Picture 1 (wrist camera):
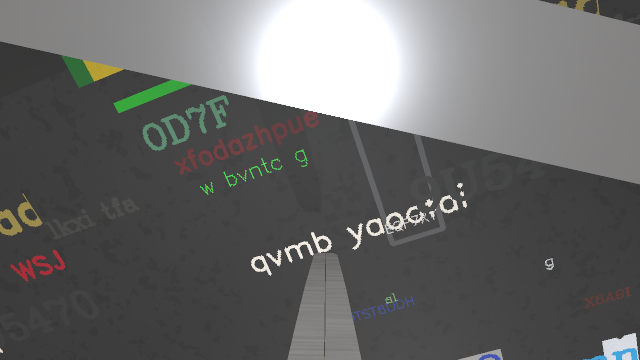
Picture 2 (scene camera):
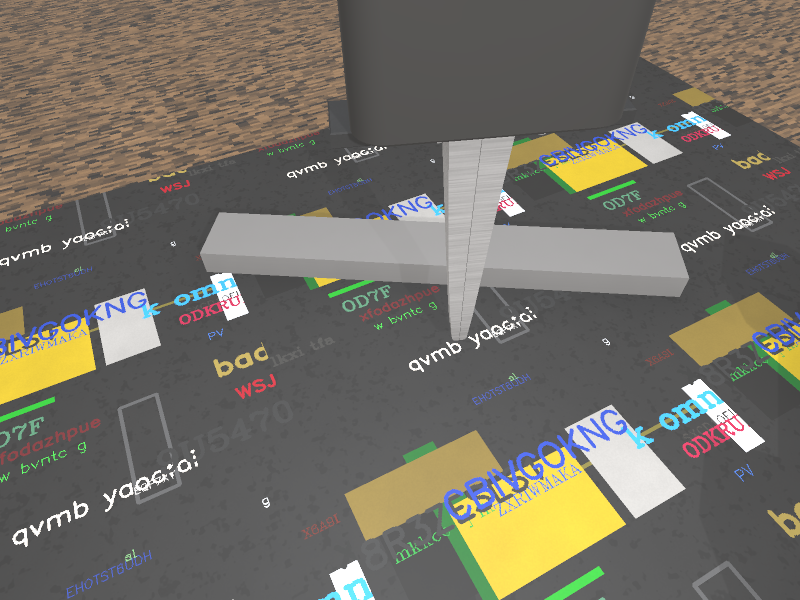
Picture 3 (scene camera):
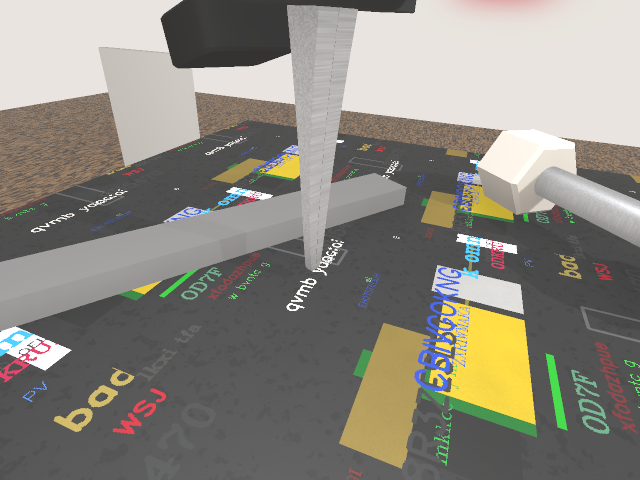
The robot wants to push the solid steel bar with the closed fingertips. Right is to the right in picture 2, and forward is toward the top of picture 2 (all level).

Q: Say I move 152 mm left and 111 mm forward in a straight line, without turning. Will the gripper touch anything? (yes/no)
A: yes
